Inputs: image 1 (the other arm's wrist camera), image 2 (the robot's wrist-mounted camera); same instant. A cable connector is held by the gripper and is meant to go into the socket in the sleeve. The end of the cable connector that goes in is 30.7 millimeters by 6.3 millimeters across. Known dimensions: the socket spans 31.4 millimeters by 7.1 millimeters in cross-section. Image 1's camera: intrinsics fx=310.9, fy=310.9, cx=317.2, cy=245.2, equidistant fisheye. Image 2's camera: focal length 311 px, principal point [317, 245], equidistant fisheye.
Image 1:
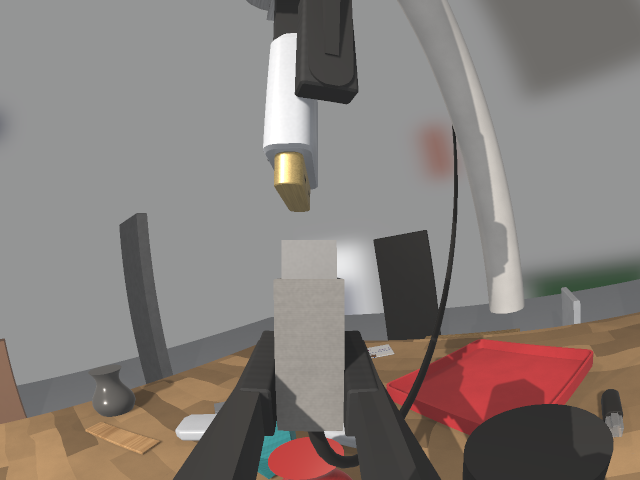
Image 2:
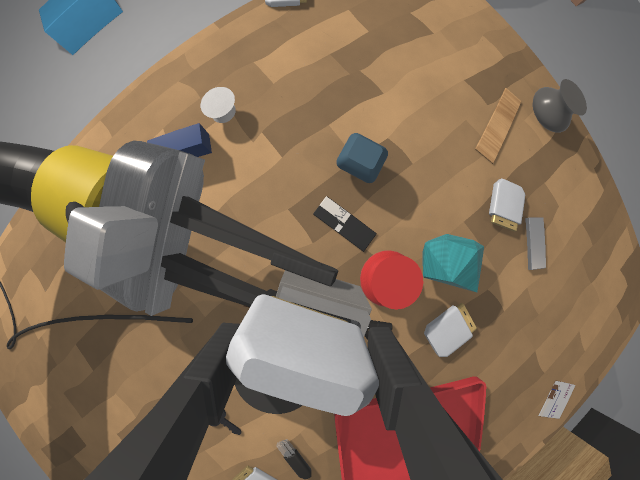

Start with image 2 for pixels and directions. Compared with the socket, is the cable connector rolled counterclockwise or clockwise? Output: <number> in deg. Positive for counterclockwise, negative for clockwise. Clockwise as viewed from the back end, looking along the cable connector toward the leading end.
-2.3

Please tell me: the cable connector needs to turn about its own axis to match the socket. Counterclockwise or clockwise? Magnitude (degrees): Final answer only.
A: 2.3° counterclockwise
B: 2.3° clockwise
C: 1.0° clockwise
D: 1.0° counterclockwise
A

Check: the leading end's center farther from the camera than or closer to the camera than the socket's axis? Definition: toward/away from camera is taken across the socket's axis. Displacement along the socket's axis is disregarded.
Closer

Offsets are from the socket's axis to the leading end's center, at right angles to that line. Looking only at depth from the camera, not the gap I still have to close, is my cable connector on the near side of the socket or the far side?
It's on the near side.

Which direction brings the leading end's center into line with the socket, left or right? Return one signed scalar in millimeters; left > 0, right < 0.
-5

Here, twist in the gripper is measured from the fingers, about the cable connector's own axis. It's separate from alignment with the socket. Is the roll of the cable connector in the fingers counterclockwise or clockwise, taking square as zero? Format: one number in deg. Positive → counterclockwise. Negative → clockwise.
-18.5

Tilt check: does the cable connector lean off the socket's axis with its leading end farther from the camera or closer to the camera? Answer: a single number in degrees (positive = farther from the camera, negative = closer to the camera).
0.0

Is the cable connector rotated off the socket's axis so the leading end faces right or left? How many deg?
0.0°
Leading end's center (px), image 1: [294, 200]
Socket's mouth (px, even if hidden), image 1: [310, 246]
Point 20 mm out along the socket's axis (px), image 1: [310, 176]
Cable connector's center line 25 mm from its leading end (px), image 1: [296, 113]
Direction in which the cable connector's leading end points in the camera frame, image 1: [0.00, 1.00, -0.09]
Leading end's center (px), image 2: [306, 316]
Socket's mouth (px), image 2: [321, 320]
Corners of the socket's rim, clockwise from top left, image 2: [285, 299], [363, 322], [356, 338], [279, 316]
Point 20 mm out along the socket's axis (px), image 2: [323, 343]
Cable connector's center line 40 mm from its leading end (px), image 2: [302, 380]
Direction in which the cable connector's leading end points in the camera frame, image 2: [-0.01, -0.15, 0.99]
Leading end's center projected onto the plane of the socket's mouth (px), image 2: [307, 305]
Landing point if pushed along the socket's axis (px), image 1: [294, 244]

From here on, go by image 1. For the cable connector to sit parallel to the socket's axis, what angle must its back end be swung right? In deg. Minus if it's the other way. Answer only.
0.0
